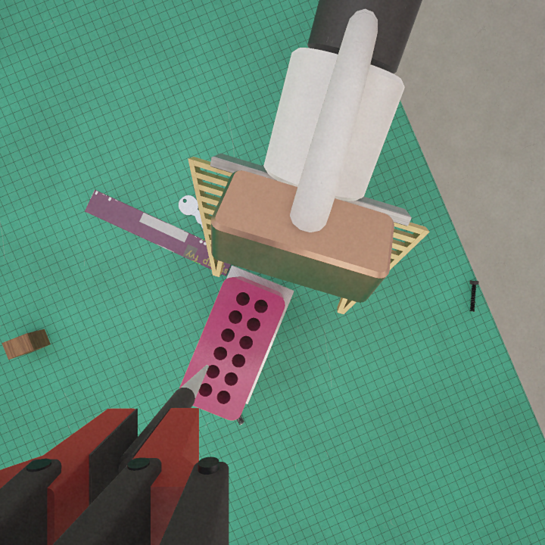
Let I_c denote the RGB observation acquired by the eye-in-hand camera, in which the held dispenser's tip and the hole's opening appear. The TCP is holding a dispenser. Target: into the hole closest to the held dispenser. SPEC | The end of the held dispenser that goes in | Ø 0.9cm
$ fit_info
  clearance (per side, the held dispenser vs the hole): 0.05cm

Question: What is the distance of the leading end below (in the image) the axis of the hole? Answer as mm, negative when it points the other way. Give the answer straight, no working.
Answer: -4.2
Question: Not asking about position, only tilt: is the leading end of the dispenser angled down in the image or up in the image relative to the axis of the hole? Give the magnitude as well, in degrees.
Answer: 0.0 degrees
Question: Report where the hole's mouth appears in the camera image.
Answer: (220, 353)
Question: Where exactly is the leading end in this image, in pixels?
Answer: (207, 366)
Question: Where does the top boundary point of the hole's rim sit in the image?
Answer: (220, 346)
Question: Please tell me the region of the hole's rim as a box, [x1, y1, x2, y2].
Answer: [213, 346, 227, 360]
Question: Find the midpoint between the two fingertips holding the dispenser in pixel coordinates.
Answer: (152, 437)
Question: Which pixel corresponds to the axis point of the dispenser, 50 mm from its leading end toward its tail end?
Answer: (186, 394)
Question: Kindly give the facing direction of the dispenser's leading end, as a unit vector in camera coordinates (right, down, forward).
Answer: [-0.02, 0.00, 1.00]
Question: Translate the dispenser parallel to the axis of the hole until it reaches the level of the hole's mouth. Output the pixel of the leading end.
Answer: (220, 347)
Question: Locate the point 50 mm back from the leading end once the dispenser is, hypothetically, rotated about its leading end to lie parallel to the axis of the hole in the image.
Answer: (186, 394)
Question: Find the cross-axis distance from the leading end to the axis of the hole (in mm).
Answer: 4.2 mm
